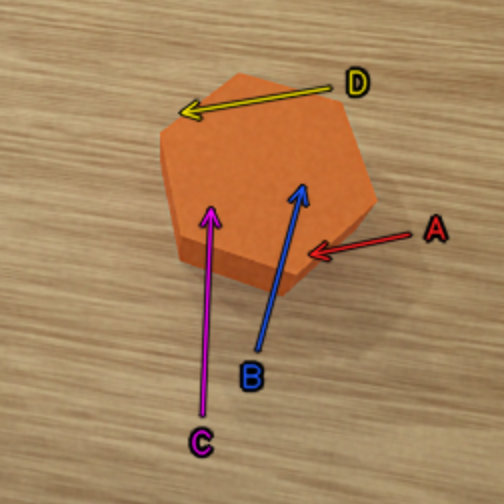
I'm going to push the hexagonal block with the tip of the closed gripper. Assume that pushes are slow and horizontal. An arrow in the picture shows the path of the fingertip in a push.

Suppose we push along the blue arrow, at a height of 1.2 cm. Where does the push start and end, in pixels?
From (257, 349) to (302, 187)

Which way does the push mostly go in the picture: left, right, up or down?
up

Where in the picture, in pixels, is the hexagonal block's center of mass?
(260, 182)

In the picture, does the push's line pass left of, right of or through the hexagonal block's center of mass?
Right of it

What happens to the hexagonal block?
It slides, and turns counterclockwise by about 20° (seen from above).
